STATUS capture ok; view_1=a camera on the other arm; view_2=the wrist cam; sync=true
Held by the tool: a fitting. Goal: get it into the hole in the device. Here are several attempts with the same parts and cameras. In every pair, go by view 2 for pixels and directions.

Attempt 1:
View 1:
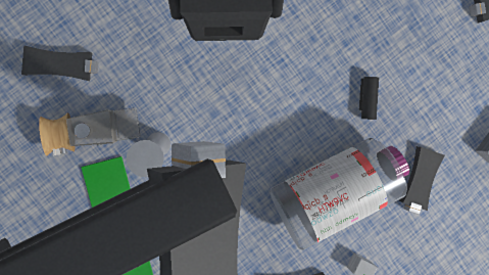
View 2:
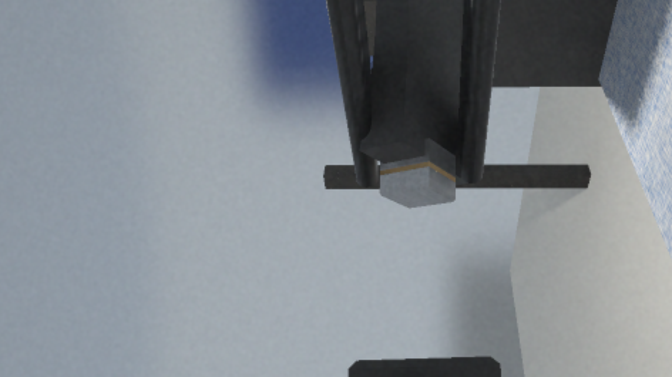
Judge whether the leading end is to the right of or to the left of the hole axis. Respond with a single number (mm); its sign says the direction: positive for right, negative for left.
1
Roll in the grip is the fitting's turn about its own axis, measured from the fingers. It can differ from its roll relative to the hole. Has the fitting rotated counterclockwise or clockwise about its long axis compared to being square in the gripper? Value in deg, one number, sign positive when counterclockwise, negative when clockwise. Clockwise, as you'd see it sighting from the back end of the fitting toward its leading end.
-29
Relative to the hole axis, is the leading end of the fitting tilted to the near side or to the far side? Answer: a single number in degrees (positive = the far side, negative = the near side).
0
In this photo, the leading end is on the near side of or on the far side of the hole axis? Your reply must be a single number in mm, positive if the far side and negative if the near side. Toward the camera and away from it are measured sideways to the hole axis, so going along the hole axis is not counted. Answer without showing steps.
-7

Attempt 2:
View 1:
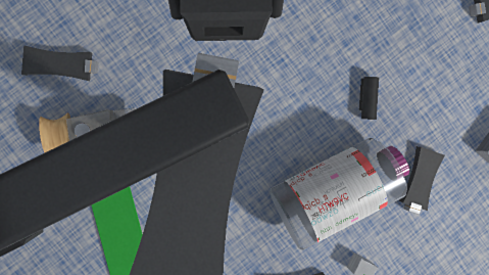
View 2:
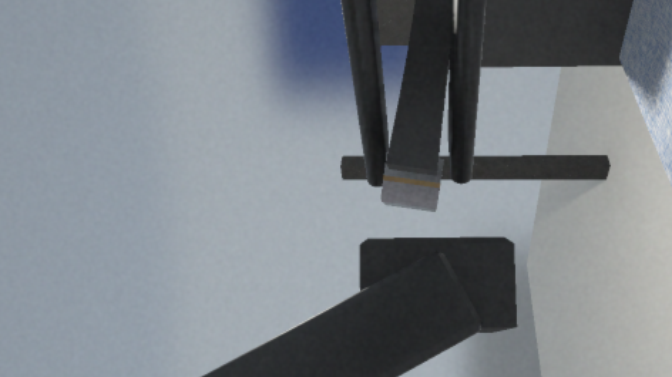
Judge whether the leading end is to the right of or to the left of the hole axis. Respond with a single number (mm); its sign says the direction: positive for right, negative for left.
-4
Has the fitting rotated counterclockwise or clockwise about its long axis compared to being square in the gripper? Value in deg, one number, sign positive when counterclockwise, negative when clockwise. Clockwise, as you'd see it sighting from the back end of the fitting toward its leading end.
-1
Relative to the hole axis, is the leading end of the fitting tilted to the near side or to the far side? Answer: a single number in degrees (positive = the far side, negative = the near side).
11
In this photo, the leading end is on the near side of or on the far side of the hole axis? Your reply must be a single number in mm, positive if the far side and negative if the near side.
-2

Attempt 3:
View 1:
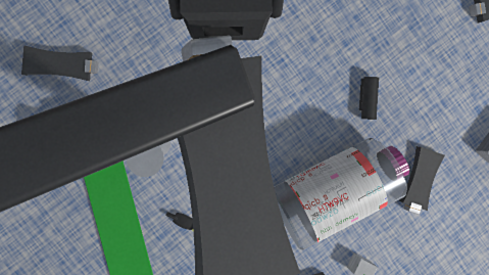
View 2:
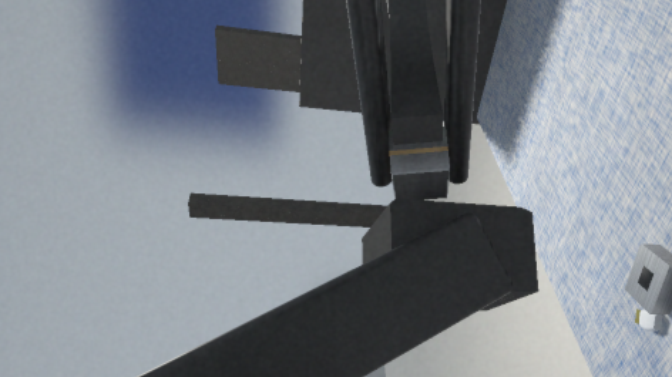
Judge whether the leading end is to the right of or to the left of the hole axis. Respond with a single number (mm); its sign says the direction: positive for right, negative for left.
-4
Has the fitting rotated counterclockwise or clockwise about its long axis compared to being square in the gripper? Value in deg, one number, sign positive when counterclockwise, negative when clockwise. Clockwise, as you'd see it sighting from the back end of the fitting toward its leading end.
0
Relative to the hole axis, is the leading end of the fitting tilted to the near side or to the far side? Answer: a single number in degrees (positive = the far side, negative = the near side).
-9
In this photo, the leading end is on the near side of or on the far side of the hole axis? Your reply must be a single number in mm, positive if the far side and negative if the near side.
-6
